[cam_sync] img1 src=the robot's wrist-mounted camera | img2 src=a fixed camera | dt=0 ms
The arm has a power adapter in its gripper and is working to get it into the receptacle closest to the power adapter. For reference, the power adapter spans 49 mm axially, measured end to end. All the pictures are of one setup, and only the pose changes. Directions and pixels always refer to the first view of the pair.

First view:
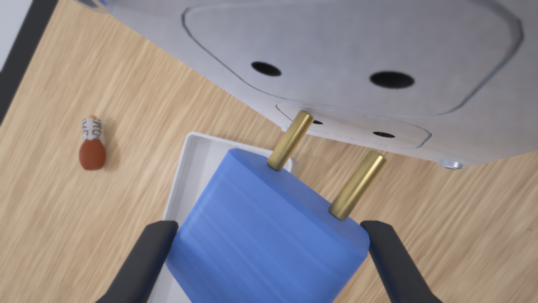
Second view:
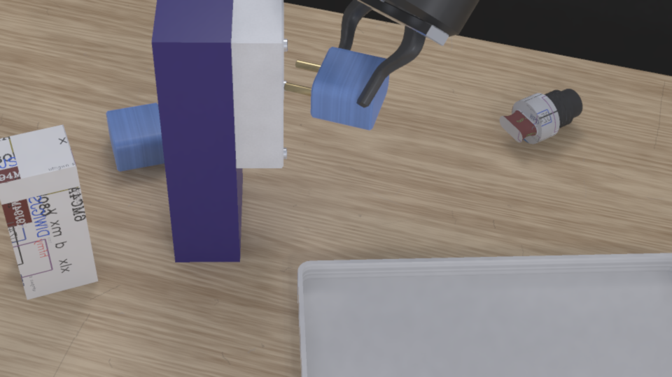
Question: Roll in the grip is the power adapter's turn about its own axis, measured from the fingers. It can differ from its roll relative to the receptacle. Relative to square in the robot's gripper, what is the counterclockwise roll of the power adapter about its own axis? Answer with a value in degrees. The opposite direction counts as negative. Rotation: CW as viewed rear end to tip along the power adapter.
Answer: 31

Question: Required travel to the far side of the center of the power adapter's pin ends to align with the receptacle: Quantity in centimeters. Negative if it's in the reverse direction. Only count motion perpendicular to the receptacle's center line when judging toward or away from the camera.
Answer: 1.11

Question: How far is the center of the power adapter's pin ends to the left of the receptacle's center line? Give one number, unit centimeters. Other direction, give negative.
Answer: 0.10

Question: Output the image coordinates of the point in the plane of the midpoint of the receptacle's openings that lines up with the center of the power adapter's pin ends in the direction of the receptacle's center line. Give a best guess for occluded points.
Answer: (345, 116)

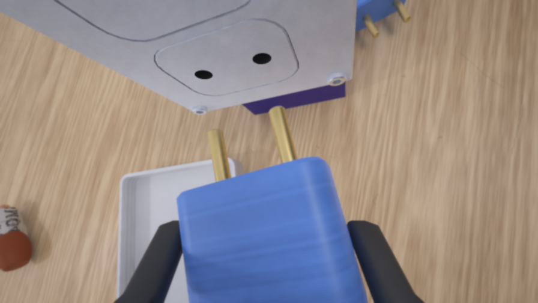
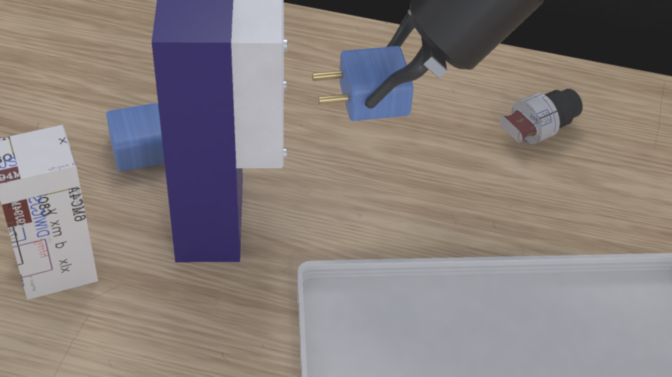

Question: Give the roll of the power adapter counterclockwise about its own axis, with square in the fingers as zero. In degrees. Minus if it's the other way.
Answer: 19

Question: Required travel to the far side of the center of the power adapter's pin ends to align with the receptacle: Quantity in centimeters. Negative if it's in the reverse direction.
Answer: 0.10

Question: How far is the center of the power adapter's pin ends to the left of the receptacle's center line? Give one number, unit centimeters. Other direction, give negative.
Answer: -0.27

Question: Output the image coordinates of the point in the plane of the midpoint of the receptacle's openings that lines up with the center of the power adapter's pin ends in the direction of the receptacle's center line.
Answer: (240, 65)

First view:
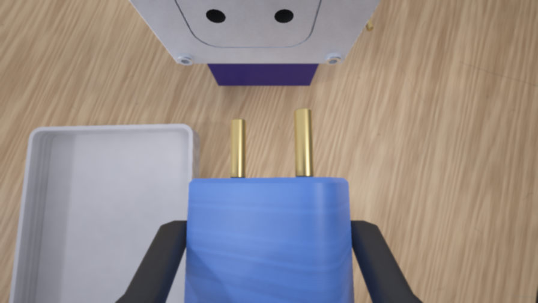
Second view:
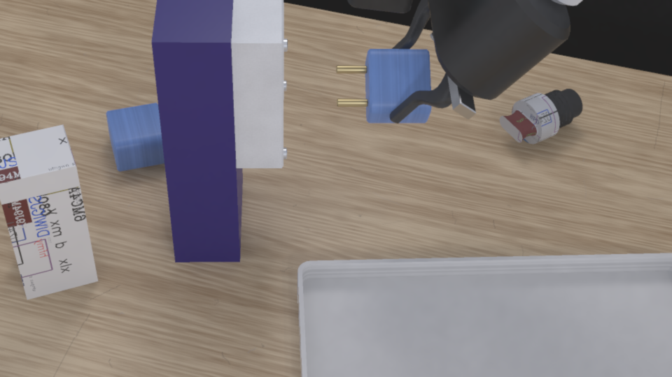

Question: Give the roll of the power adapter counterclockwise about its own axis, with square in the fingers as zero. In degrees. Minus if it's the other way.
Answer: 28

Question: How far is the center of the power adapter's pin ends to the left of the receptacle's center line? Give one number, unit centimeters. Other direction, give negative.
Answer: -0.52

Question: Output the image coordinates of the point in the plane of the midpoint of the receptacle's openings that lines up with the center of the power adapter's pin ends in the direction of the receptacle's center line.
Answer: (268, 16)

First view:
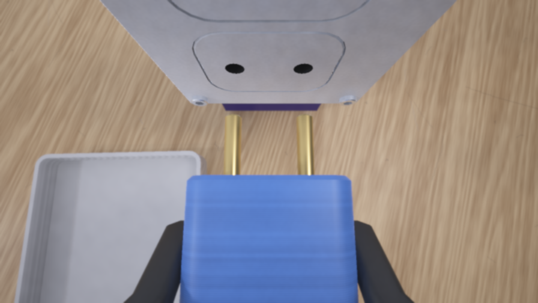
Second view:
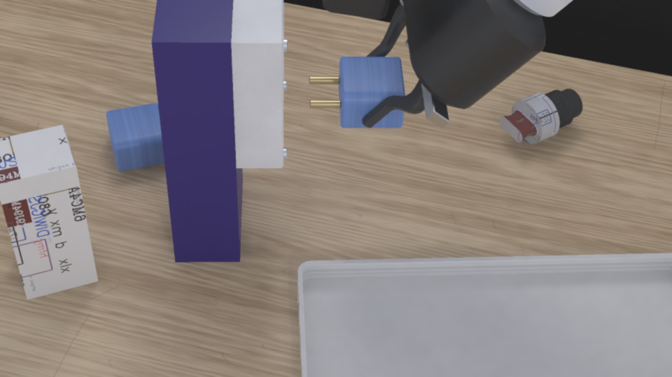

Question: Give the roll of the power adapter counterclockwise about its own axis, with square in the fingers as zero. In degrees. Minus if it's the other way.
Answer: 0

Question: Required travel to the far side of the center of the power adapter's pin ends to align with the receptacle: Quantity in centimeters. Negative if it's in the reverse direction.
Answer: 0.00

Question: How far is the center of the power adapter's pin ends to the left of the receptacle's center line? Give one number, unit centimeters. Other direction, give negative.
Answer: 0.00

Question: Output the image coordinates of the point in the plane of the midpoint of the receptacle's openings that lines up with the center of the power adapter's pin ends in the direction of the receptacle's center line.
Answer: (269, 68)
